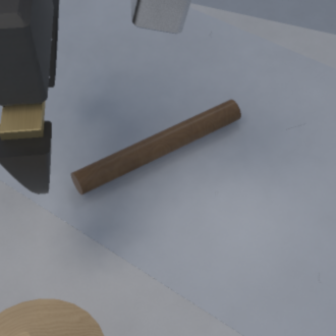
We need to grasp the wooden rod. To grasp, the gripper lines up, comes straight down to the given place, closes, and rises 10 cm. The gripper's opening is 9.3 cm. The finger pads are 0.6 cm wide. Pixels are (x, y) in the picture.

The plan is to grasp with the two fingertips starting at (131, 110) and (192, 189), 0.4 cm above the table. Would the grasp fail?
No
